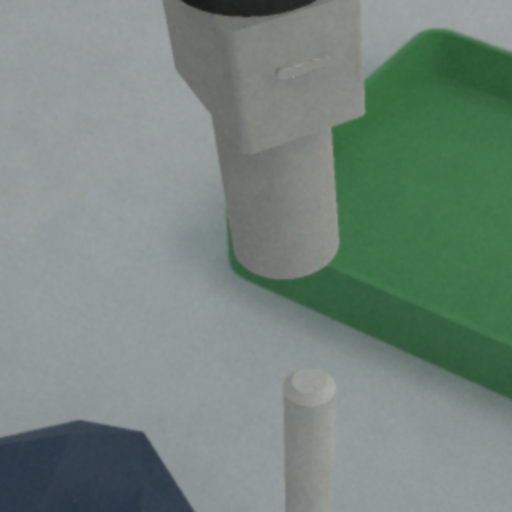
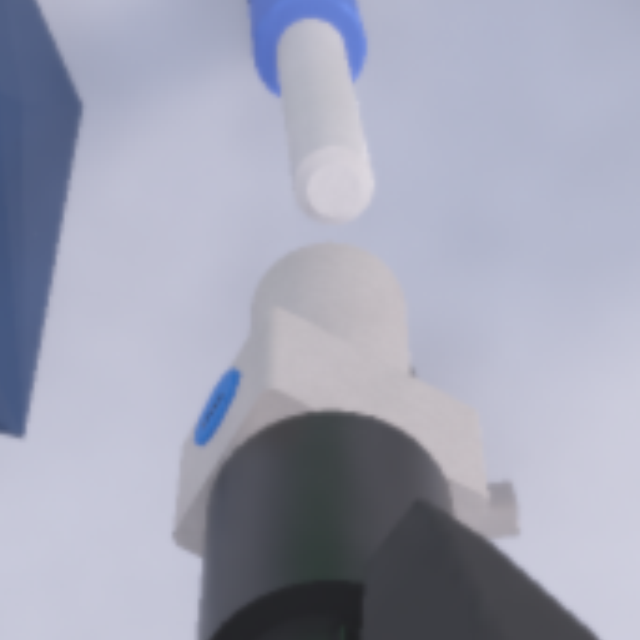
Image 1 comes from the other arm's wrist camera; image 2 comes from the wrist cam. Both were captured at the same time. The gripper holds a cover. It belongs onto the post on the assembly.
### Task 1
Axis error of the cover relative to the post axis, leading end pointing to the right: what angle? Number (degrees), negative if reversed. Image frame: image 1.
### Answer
4
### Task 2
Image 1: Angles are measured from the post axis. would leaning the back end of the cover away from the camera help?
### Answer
yes
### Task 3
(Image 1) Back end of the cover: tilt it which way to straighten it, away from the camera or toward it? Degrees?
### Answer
Away from the camera, 2°
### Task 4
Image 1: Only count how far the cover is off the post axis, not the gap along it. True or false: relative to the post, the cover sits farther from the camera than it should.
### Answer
False
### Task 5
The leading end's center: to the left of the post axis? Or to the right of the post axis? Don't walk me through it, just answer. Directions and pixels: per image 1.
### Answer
Left
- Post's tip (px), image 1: [309, 380]
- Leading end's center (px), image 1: [286, 244]
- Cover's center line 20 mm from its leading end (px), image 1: [271, 115]
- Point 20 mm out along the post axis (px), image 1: [309, 280]
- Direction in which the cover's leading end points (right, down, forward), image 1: [0.00, 0.59, 0.81]
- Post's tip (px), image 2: [333, 190]
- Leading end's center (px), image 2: [328, 313]
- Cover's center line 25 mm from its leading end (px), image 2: [328, 441]
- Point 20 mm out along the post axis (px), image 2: [345, 257]
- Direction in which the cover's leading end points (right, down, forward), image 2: [0.07, -0.57, 0.82]
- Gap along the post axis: 27 mm
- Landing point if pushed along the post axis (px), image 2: [314, 217]
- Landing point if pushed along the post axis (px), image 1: [288, 386]
